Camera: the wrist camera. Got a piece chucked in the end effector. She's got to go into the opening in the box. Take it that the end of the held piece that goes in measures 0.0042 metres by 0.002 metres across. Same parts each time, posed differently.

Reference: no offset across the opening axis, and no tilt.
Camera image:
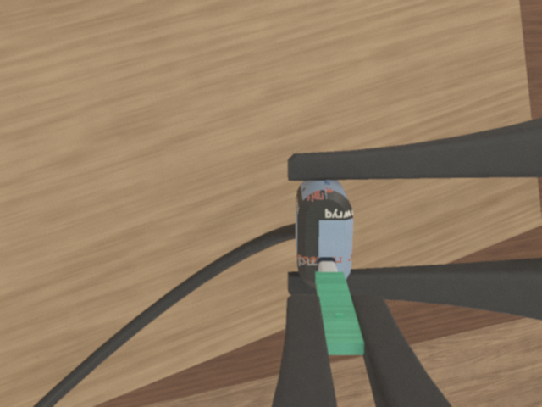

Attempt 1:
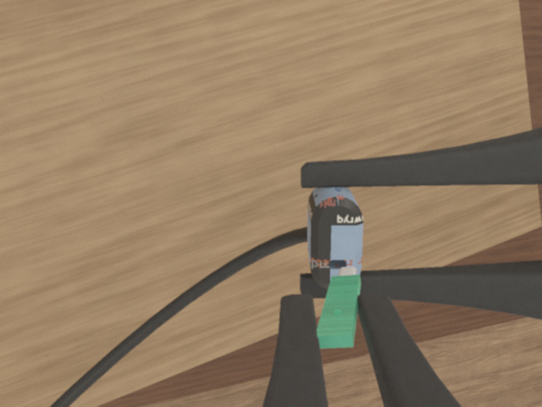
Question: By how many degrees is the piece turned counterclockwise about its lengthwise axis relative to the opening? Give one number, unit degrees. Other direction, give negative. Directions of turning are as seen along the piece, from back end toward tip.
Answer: 8
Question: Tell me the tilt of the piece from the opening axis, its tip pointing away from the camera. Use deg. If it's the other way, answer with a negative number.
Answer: 6
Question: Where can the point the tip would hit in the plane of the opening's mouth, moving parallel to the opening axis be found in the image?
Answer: [343, 255]
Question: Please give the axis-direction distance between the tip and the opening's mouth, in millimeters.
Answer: 11 mm

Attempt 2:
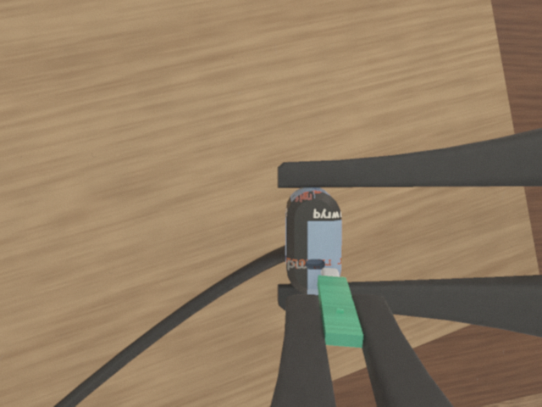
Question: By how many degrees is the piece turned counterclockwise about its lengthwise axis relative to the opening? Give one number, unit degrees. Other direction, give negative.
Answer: -4
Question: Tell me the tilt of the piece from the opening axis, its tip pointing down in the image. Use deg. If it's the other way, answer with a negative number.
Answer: -5
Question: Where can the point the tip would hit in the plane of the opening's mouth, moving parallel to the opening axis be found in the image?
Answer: [329, 271]
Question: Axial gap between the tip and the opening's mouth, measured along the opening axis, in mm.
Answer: Hard to tell from nearly end-on: roughly 0 to 9 mm. A side view would settle it.

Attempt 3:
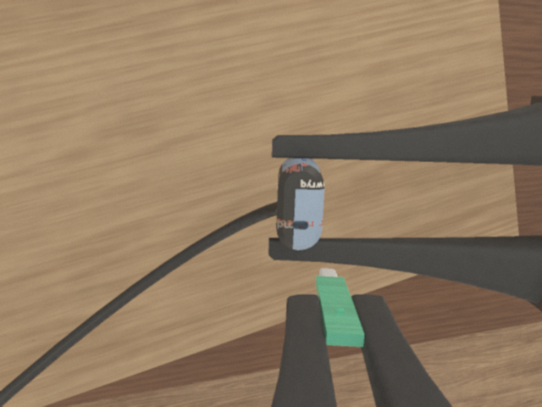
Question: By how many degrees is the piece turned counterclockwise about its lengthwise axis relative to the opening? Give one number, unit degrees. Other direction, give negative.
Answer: -1
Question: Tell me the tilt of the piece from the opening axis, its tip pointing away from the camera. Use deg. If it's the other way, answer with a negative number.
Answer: 3
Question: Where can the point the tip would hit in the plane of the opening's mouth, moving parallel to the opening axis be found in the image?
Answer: [319, 237]
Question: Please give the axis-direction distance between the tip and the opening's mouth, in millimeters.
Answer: 29 mm

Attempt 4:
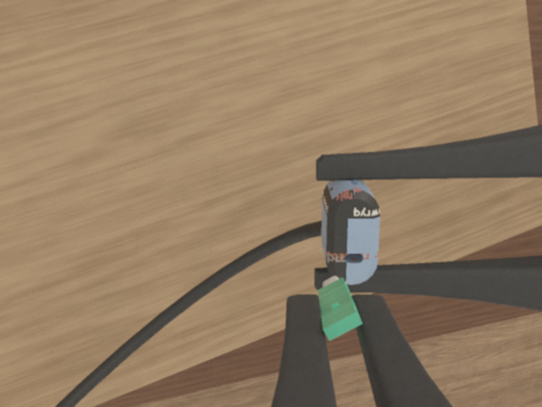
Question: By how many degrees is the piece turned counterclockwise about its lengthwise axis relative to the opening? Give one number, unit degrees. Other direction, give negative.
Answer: 29
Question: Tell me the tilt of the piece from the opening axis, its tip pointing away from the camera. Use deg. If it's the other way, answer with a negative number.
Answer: 13
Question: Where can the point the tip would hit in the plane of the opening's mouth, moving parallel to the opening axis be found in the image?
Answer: [327, 267]
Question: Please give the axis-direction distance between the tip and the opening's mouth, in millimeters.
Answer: 9 mm

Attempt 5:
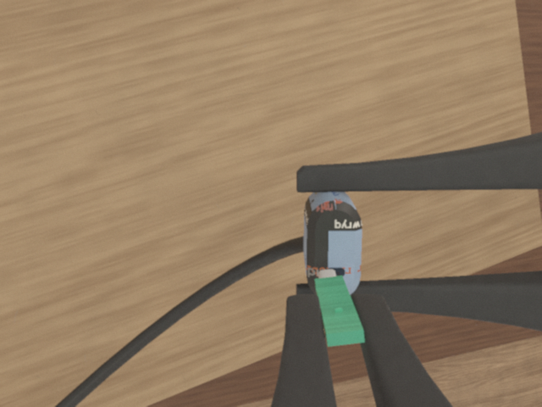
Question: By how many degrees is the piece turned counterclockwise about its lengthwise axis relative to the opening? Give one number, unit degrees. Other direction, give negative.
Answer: 7
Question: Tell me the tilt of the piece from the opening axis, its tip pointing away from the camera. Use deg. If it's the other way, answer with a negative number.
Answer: 4
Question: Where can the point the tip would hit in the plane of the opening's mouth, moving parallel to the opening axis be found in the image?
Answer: [325, 270]
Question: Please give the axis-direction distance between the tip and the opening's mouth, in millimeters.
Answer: 2 mm

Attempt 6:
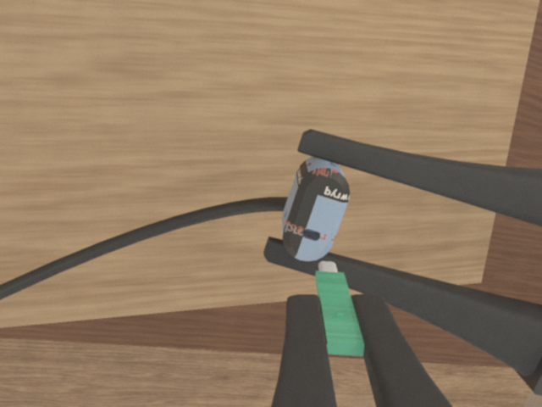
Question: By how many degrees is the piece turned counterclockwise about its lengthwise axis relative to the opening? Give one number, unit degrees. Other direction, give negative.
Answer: 14
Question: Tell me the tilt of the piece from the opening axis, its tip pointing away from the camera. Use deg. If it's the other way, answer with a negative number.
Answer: 0
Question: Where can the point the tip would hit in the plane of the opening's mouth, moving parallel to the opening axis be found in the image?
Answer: [323, 248]
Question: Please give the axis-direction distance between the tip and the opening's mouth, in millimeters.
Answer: 11 mm
